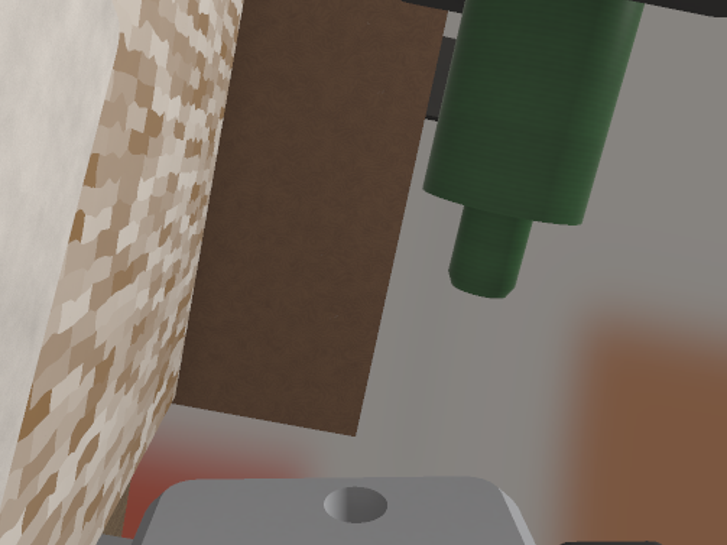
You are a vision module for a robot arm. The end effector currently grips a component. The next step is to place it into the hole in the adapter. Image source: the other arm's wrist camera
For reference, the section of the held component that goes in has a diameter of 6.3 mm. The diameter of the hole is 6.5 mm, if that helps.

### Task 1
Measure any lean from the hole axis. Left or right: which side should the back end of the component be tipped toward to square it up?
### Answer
Left
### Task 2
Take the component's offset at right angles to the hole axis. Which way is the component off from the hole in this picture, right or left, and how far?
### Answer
Right, 12 mm
